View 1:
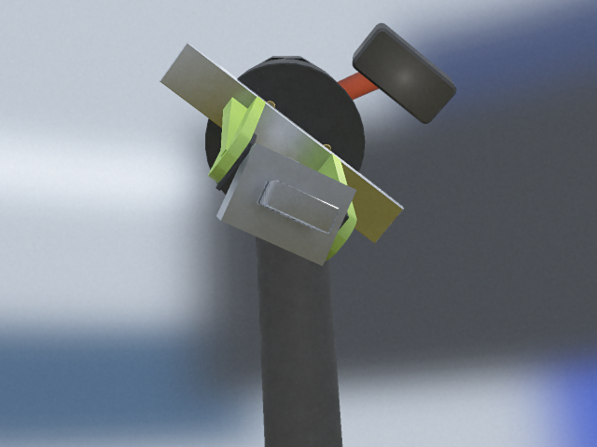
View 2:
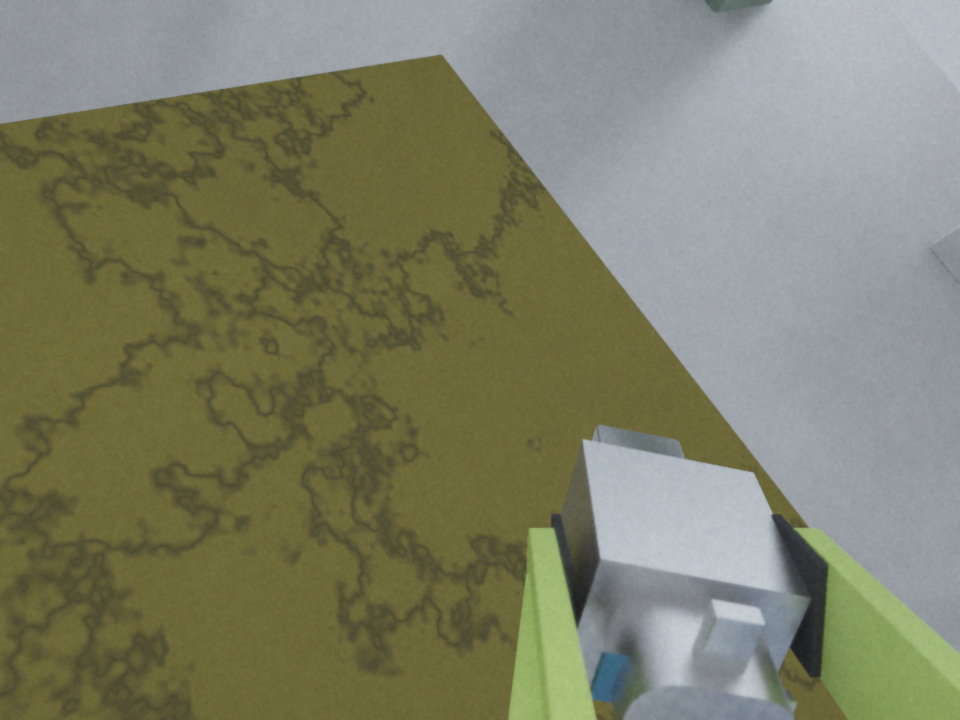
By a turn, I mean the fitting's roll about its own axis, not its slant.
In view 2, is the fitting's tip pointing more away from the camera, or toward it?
Away
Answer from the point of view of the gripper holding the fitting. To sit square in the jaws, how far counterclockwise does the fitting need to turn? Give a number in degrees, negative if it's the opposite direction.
12
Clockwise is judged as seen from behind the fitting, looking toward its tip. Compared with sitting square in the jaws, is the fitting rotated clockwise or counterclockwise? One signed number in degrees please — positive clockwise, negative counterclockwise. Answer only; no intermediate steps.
12
